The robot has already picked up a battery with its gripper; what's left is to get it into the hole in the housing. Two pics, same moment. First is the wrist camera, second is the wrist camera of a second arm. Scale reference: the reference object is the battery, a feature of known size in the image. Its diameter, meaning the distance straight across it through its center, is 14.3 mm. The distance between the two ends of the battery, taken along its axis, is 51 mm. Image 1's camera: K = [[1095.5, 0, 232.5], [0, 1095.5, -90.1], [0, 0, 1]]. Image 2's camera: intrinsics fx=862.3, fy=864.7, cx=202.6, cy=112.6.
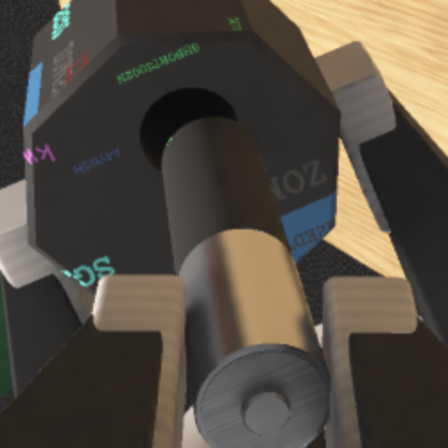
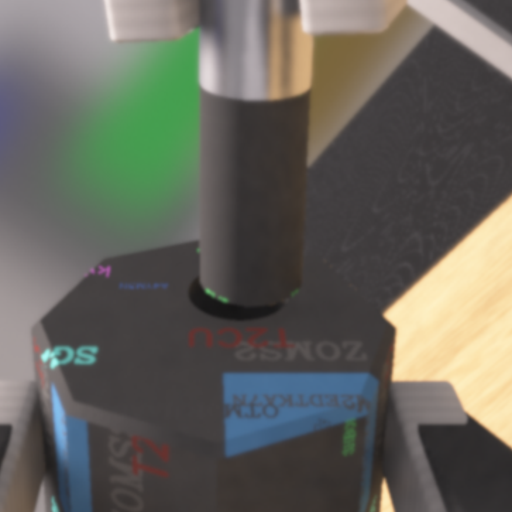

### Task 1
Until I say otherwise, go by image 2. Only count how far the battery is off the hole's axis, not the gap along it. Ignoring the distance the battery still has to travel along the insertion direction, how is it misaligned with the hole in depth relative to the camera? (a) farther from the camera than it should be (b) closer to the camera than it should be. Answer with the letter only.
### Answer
b
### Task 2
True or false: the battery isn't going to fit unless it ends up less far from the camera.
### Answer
False
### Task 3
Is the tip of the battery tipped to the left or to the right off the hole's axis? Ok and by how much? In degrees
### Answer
0°
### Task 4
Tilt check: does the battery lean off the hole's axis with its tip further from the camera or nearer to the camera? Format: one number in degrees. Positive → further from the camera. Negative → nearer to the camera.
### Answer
0
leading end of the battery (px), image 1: [211, 160]
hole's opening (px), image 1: [189, 133]
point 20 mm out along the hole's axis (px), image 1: [203, 206]
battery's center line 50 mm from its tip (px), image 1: [264, 406]
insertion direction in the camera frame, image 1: [-0.13, -0.27, 0.95]
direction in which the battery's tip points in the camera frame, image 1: [-0.13, -0.27, 0.95]
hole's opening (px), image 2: [238, 292]
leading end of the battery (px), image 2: [250, 280]
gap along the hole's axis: 4 mm
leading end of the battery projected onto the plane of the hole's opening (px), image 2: [250, 304]
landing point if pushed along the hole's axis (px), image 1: [208, 147]
